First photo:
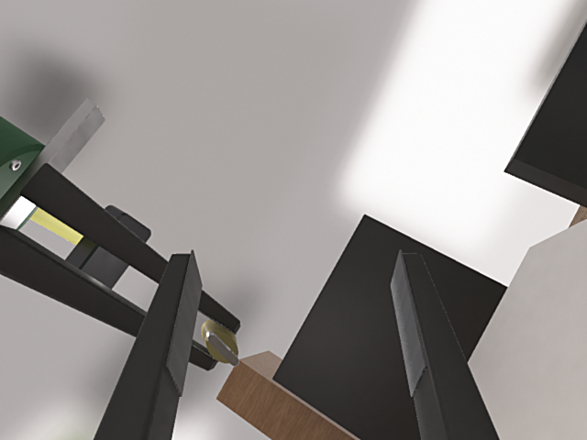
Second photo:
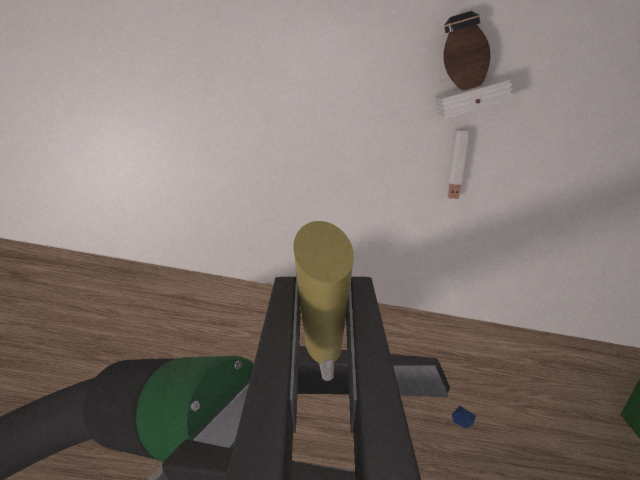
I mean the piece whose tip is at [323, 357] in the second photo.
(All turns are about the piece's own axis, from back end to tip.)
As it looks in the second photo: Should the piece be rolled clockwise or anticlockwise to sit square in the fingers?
clockwise
